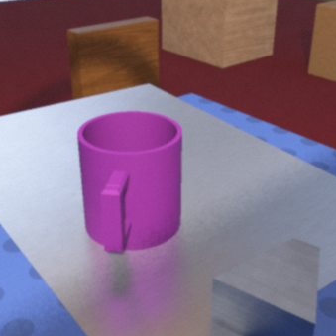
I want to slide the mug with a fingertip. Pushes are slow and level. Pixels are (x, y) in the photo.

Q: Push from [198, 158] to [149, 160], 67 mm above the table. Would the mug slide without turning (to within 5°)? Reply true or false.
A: false
